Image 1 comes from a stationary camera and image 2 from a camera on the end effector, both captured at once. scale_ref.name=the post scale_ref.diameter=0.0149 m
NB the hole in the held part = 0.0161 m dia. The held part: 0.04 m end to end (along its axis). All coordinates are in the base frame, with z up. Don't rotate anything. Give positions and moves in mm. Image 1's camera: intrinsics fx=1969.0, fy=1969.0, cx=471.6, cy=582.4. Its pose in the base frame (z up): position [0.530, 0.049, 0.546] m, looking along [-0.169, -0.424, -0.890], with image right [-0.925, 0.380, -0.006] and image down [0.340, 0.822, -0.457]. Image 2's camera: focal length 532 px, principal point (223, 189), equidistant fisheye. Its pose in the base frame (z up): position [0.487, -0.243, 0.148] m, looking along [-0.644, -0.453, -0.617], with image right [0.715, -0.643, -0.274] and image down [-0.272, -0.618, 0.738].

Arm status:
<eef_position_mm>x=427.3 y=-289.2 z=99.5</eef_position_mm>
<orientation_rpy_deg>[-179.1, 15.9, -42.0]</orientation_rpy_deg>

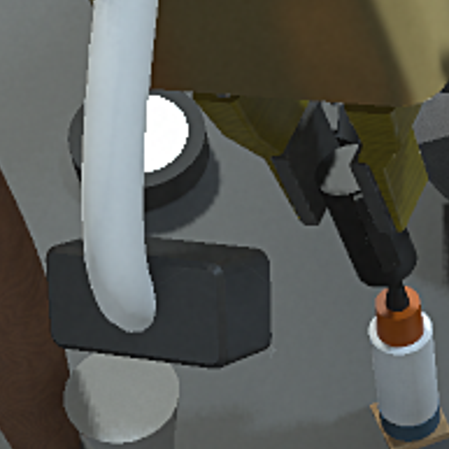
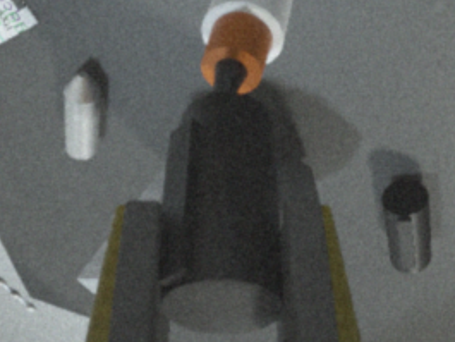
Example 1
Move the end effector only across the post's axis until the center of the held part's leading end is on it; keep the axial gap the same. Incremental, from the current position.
x=-1.2 y=2.3 z=0.2
